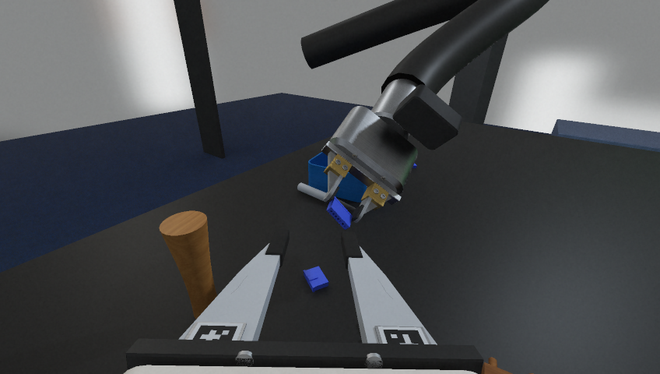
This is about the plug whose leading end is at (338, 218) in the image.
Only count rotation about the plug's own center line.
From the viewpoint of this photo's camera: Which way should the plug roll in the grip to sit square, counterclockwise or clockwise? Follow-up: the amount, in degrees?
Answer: Counterclockwise, 13°

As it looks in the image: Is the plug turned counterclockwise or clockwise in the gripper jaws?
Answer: Clockwise
